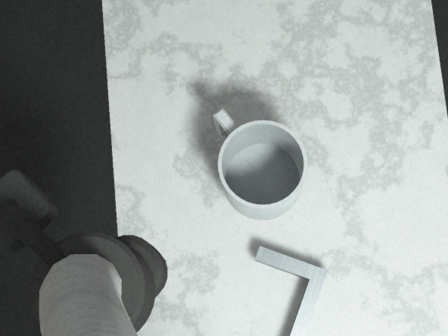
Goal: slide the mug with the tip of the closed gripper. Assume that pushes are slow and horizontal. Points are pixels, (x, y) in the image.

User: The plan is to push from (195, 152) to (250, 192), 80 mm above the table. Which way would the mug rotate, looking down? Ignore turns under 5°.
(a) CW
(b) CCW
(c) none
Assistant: b

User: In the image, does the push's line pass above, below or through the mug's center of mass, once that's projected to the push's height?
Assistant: Below it

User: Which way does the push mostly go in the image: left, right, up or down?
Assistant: right
